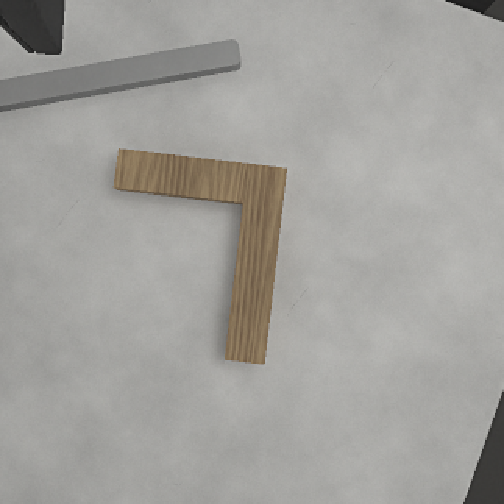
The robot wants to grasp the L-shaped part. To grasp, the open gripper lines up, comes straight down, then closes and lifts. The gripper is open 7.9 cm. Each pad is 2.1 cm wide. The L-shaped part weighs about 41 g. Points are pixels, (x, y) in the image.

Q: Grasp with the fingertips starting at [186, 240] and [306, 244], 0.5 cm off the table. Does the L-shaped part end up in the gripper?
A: Yes.
